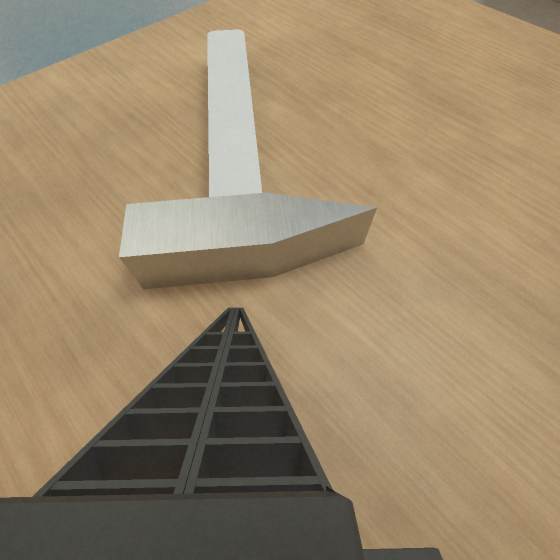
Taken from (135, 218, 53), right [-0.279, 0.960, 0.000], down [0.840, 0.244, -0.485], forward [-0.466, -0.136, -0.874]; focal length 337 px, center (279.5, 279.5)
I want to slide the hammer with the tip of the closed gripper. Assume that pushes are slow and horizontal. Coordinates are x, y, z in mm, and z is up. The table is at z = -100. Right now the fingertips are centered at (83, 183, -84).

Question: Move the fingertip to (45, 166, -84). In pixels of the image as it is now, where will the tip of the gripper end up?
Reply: (231, 236)

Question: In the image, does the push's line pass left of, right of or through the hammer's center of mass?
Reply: Through it

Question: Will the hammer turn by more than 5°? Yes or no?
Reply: No

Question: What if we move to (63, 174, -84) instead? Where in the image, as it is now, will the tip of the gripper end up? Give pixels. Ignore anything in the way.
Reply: (233, 270)
